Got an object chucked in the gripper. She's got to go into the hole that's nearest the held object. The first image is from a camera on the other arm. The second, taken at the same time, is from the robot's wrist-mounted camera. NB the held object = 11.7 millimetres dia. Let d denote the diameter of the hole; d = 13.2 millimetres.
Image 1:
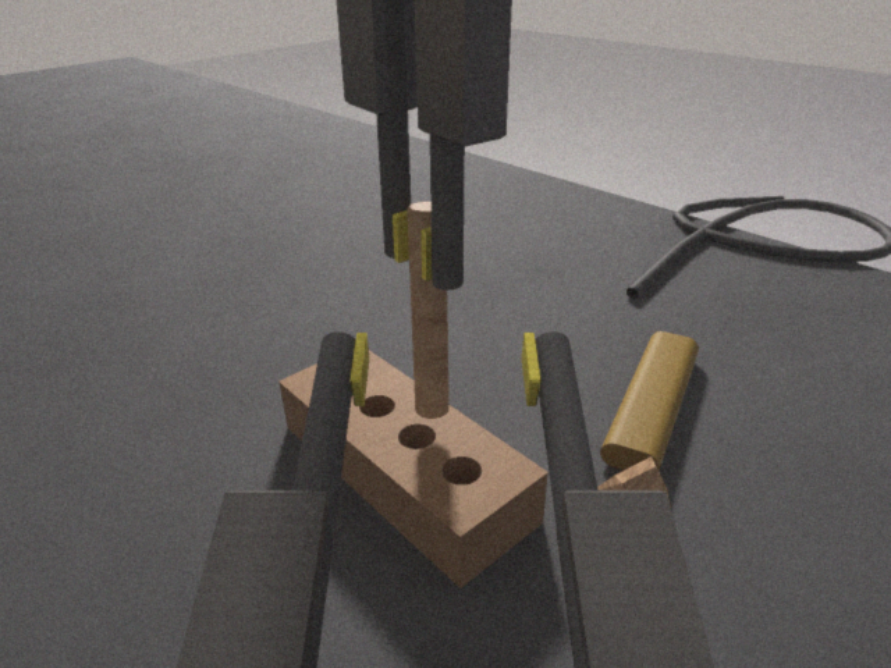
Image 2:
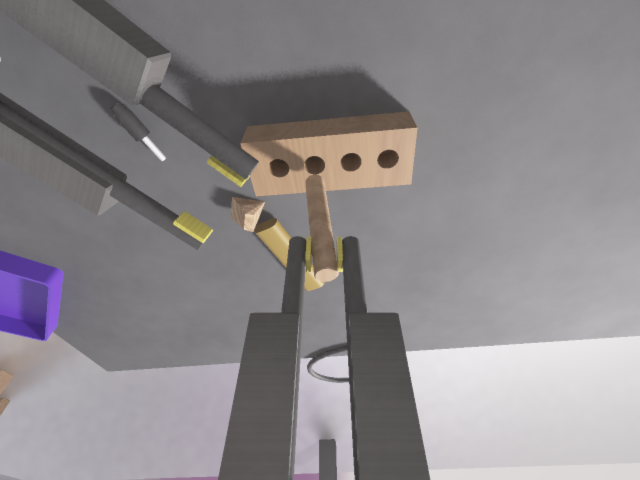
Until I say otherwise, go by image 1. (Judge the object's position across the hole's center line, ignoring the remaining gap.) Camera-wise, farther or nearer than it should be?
Farther
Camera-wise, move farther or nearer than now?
Nearer
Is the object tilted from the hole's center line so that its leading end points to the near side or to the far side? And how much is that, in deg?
Near side, 7°
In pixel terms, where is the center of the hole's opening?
(416, 436)
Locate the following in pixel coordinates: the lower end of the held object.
(432, 410)
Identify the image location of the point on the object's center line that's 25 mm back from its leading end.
(430, 345)
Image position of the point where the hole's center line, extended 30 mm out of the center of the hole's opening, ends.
(413, 365)
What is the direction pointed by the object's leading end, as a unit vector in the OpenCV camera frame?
[0.01, 0.90, 0.43]
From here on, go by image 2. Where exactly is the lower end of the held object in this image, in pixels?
(314, 181)
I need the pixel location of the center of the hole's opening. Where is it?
(314, 165)
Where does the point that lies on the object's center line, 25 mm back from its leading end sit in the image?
(318, 208)
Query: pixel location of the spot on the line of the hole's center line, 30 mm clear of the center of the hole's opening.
(313, 193)
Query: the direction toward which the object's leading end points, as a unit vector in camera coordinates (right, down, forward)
[-0.10, -0.73, 0.67]
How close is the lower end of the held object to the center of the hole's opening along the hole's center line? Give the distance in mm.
8 mm
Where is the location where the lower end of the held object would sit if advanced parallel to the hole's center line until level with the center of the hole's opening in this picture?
(314, 174)
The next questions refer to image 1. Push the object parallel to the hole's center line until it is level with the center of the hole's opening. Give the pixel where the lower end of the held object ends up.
(432, 428)
